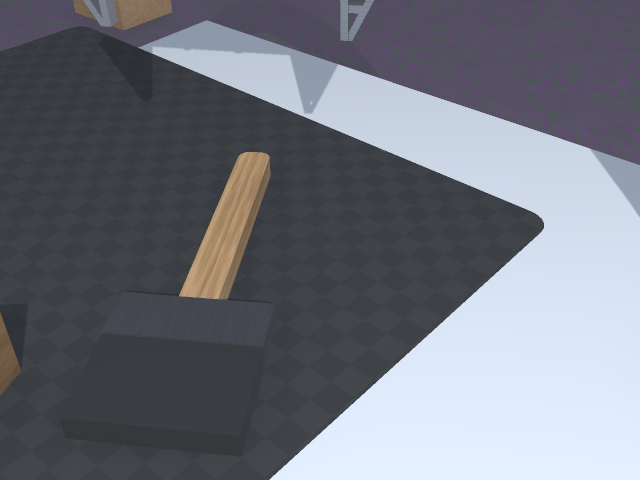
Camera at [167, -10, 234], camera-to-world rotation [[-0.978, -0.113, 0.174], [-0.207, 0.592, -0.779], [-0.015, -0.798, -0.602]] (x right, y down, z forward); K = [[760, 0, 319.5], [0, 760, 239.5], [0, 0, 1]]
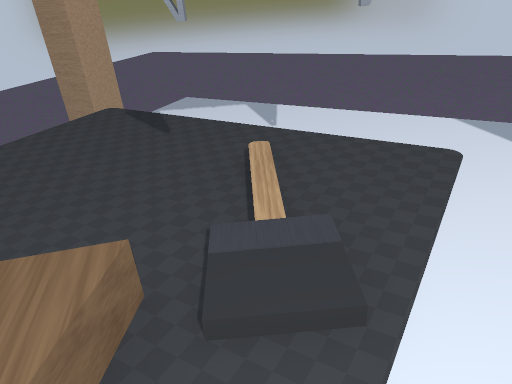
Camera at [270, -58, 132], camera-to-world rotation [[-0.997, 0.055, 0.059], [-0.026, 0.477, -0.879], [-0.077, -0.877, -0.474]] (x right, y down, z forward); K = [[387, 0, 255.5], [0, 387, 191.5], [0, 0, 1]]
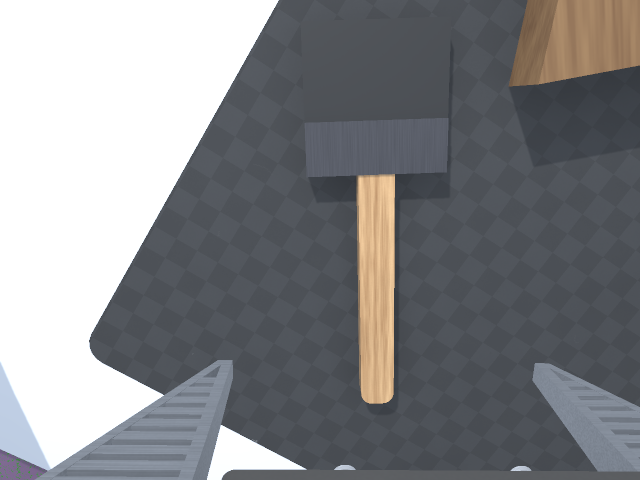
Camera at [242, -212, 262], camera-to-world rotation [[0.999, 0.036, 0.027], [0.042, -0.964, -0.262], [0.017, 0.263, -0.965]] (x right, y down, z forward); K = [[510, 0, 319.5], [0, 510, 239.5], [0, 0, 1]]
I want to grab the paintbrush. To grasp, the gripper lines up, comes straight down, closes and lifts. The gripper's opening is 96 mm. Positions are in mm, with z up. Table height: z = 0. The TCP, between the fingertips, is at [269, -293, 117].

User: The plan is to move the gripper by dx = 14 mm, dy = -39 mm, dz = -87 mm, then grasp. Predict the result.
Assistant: The fingers miss it, and close on air.
